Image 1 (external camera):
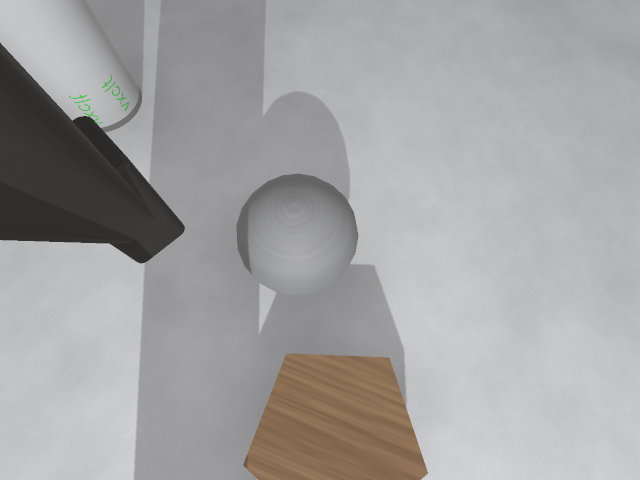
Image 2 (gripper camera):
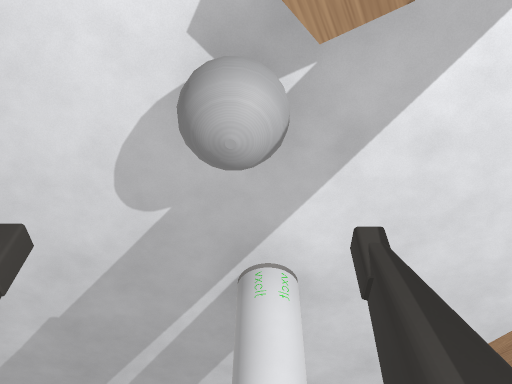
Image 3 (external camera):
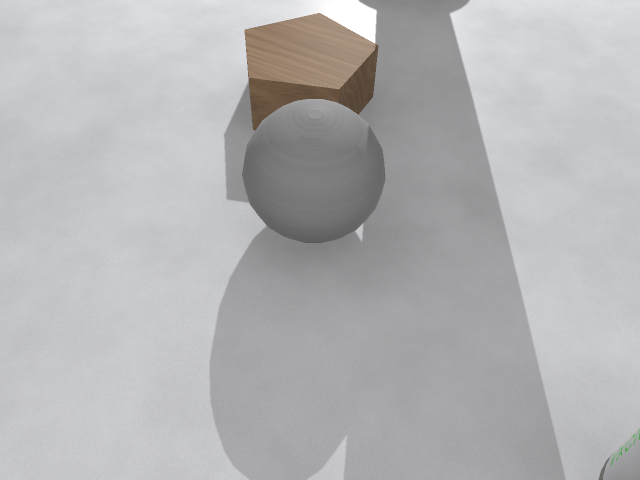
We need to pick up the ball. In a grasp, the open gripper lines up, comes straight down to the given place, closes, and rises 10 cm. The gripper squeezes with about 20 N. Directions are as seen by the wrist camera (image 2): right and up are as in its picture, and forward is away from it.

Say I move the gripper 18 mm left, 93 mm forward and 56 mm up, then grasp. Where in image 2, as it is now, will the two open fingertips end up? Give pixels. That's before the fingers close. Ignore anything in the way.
[91, 107] and [275, 109]

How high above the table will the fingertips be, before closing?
46 mm

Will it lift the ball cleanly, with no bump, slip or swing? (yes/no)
no

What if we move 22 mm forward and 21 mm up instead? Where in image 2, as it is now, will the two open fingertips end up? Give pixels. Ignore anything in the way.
[64, 168] and [337, 170]

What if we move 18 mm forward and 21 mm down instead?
[58, 290] and [339, 293]

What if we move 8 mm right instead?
[56, 235] and [377, 237]

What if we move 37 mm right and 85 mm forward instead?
[195, 217] and [387, 218]
